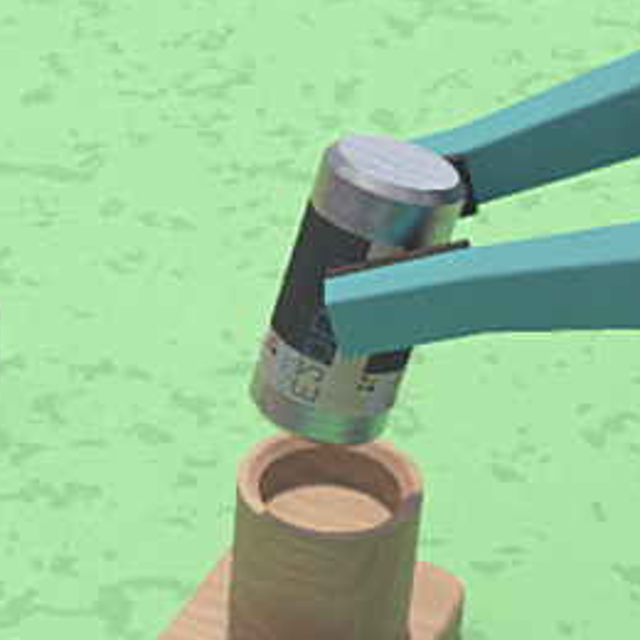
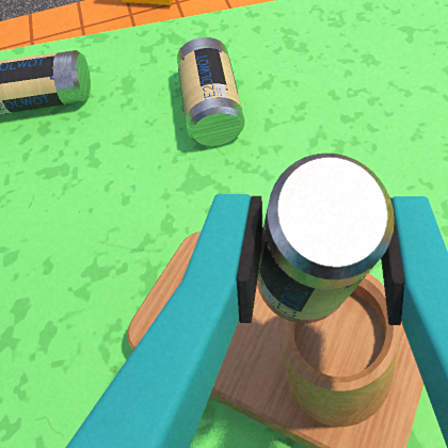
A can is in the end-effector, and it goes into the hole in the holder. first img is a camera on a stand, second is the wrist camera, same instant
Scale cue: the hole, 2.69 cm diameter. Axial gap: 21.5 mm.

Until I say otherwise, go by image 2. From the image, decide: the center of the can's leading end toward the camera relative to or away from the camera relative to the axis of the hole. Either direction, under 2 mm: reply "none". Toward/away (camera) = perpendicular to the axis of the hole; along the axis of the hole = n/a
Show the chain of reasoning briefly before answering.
Image 2: bottom at (302, 272), hole at (339, 323)
Image 1: bottom at (313, 416), hole at (330, 481)
Let g be the gap along the axis, d the offset away from image 2's camera, and s the offset to the right in image 2
s ≈ -9.4 mm
In image 2 it looks 12.1 mm out along the axis: 0.37 g + 0.93 d + 0.06 s = 12.1
In image 1 it looks 11.2 mm out along the axis: 0.8 g - 0.06 d + 0.6 s = 11.2
Solving: g = 21.4 mm, d = 5.1 mm
So: away

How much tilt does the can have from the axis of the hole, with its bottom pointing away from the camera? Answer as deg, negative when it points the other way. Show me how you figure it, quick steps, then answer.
Bottom at (302, 272)
50 mm back along its center line: (332, 210)
If it were straight, that would be at (292, 161)
The difference has a component of 46.5 px toward the camera
At about 4.19 px/mm, that's 46.5 / 4.19 = 11.1 mm
Its rear end leans asin(11.1 / 50) = 13° that way, so its bottom points away from the camera
So: 13

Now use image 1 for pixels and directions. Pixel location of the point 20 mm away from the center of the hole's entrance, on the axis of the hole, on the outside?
(338, 394)

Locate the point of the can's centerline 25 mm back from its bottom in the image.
(354, 294)

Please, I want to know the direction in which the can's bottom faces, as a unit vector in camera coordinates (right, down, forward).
[-0.24, 0.85, 0.48]

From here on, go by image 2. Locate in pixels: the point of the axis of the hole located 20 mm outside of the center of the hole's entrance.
(339, 291)

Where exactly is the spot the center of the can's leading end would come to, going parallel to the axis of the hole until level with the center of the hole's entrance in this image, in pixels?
(306, 306)

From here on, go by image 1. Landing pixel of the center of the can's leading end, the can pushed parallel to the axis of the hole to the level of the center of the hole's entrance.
(305, 511)

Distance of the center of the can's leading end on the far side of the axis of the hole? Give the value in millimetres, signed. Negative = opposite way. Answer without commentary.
-9.9

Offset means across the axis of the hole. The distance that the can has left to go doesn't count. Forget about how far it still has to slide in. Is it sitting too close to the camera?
Yes

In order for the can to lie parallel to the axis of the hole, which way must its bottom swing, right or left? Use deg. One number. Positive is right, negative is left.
12
